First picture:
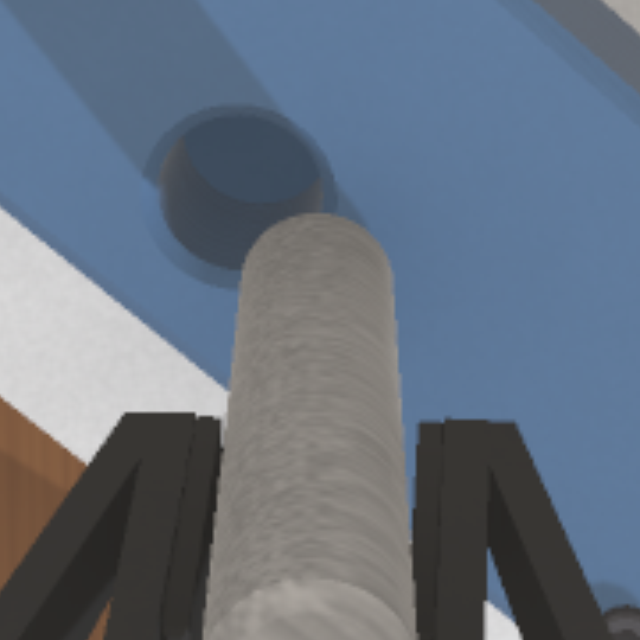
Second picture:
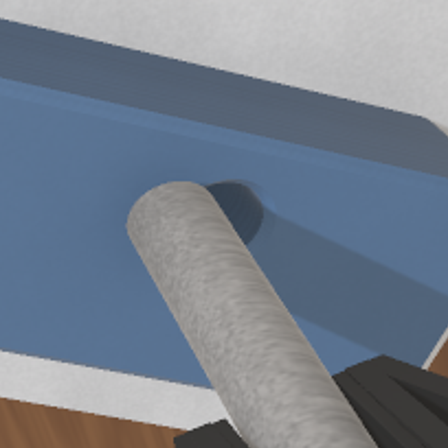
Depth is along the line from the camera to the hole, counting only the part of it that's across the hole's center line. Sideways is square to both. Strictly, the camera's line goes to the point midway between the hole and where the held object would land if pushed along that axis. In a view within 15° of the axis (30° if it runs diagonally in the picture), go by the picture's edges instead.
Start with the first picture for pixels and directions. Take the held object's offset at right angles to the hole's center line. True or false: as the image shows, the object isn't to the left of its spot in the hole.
True
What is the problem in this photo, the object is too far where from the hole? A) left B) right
B
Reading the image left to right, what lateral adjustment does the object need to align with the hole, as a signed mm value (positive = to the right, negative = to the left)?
-6.9 mm
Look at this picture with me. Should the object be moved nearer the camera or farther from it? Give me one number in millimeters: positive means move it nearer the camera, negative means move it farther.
+4.5 mm
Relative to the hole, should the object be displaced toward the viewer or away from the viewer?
Toward the viewer
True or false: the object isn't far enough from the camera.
False
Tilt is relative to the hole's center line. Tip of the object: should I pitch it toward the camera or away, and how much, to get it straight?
Toward, 3°
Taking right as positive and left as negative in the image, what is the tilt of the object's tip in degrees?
-3°
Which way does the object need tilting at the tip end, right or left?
Right
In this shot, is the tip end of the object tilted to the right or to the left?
It's tilted to the left.
